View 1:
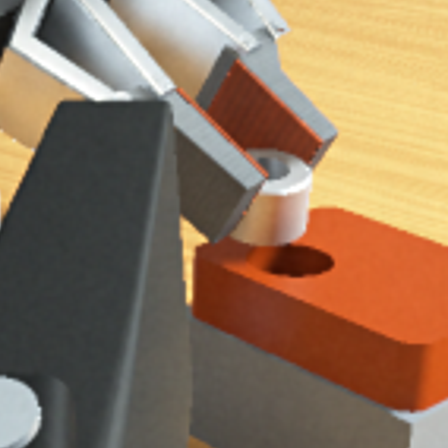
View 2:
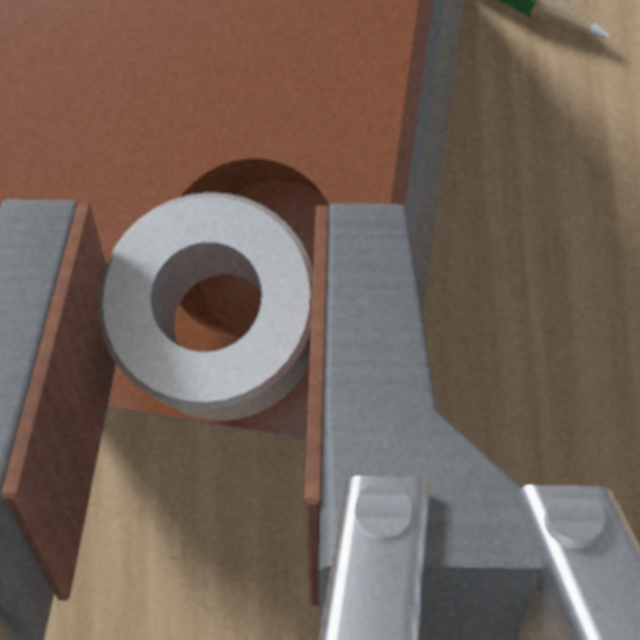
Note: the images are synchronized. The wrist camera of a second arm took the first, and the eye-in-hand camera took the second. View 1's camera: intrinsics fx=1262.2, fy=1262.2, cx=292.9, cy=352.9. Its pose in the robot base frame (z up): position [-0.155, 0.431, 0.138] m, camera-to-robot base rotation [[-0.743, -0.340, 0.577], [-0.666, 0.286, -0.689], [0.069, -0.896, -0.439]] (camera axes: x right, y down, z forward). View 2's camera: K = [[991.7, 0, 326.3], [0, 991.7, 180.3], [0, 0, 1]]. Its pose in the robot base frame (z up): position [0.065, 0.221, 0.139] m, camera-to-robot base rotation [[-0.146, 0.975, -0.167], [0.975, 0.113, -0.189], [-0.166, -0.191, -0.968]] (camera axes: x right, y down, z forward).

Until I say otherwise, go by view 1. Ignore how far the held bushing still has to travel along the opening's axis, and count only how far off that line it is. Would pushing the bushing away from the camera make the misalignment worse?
Yes
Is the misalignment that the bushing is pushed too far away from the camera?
Yes
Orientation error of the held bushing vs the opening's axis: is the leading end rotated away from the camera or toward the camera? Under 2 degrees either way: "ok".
Away
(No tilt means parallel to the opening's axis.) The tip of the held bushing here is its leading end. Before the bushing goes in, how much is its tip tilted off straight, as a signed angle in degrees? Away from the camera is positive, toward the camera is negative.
+10.9°
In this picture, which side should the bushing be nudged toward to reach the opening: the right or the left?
It should be nudged toward the right.
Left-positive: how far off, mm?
8.1 mm
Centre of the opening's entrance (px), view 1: (290, 259)
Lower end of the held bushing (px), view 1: (262, 222)
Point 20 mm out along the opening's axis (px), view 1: (295, 189)
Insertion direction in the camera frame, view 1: [-0.07, 0.90, 0.44]
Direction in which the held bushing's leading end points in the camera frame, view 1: [-0.08, 0.80, 0.60]
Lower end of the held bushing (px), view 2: (223, 322)
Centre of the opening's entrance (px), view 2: (249, 247)
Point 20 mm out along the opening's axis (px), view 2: (207, 225)
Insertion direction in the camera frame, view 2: [0.17, 0.19, 0.97]
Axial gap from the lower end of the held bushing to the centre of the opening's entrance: 7.8 mm
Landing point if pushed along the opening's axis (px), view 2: (239, 325)
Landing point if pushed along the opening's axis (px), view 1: (261, 248)
